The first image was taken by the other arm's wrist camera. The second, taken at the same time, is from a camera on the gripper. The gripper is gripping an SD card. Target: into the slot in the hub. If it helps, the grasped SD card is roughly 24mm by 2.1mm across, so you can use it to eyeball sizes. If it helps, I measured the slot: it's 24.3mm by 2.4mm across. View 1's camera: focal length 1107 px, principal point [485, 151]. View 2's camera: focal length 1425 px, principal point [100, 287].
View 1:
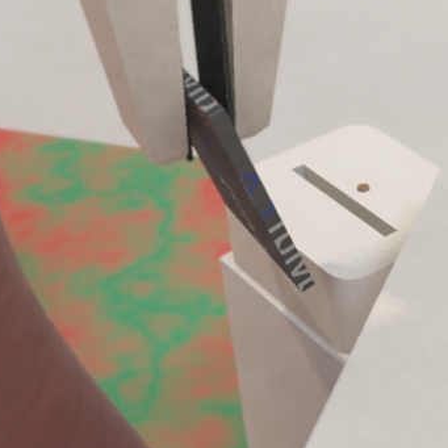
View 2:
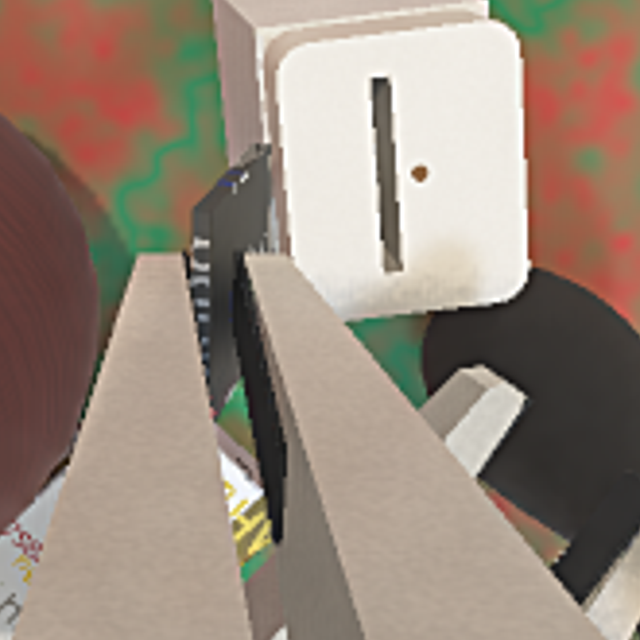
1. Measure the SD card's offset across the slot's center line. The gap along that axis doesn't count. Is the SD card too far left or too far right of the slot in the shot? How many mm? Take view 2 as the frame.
Left, 16 mm
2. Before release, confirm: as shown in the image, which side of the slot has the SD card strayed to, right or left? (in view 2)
Left
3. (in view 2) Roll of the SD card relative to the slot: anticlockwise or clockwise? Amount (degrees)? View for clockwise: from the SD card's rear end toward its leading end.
7° clockwise
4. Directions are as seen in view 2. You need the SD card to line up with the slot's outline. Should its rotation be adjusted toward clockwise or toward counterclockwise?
It should be adjusted toward counterclockwise.
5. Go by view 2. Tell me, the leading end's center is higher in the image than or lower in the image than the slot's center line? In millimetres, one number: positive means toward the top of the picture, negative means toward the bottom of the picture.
-7
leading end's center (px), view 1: [268, 243]
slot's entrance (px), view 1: [342, 198]
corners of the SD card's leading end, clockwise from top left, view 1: [226, 206], [238, 198], [315, 284], [302, 294]
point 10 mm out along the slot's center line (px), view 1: [338, 142]
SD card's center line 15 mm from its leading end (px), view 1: [228, 168]
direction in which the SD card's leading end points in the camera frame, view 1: [0.22, 0.71, 0.67]
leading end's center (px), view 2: [259, 240]
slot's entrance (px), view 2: [386, 176]
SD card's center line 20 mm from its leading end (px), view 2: [224, 290]
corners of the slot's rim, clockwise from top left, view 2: [369, 78], [390, 76], [403, 271], [383, 273]
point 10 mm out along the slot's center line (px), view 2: [404, 195]
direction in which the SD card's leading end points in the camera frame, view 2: [0.29, -0.30, 0.91]
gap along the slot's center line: 3 mm
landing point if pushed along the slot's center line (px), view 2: [256, 235]
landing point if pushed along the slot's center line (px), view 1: [270, 257]
